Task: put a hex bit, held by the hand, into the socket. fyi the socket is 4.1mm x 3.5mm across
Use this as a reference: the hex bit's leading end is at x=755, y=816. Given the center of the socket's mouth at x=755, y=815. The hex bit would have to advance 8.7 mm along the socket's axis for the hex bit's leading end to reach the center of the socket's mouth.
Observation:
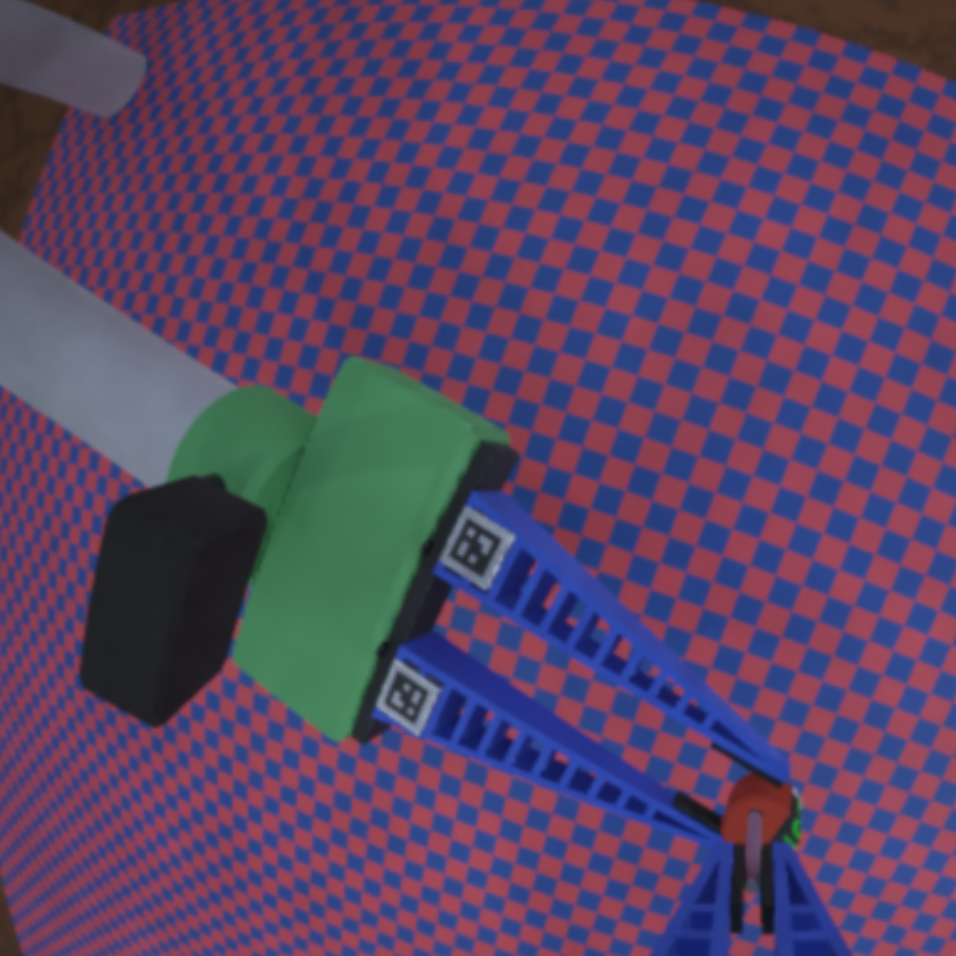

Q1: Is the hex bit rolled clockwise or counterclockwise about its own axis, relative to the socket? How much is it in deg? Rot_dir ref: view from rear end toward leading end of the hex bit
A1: Can't tell exactly from this view: somewhere between 2° counterclockwise and 52° counterclockwise. I'd look again from closer, or from another side.
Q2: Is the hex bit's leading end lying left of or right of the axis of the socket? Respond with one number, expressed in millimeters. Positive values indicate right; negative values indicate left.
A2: 0.0
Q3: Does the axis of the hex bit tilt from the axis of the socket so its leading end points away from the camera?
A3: Yes
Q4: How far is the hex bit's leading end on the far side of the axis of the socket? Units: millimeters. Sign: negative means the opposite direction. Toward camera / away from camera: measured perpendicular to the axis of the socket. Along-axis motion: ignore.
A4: -3.7
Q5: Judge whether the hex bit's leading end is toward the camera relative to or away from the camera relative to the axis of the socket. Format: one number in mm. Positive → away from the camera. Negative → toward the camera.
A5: -3.7
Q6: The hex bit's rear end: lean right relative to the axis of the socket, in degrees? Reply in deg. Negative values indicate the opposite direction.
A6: 2
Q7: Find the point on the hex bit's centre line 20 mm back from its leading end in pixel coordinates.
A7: x=754, y=845
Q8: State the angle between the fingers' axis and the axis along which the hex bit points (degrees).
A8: 7°
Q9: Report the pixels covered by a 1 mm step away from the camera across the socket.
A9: 3.4
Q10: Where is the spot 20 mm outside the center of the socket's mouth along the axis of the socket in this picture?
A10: x=749, y=849
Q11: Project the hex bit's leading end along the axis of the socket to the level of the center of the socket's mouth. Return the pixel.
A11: x=757, y=803
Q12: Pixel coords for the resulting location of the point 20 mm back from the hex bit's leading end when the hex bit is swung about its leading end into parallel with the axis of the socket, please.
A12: x=749, y=851
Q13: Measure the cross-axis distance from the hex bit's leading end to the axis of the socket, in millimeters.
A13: 3.7 mm
